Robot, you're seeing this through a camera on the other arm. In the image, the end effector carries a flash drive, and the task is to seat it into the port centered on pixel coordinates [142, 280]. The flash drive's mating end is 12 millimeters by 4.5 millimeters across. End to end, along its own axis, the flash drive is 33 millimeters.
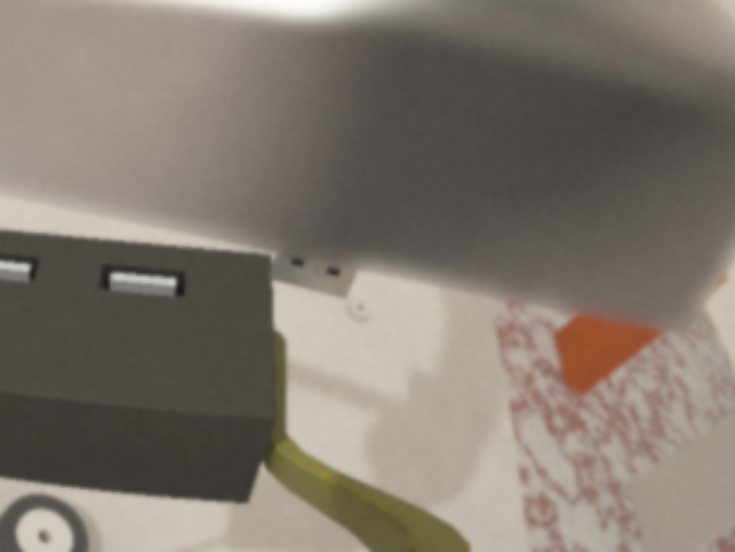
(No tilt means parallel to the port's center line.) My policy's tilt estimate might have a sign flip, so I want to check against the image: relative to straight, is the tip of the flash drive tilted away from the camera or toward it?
The tip is tilted away from the camera.
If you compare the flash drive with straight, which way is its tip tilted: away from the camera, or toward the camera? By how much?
Away from the camera, 5.9 degrees
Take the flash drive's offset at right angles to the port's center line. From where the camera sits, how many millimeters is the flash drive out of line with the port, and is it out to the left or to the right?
24.6 mm, to the right
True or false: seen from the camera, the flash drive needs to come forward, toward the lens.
True
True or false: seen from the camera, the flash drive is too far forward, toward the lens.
False
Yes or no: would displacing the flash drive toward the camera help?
Yes
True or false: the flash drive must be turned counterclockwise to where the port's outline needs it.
True
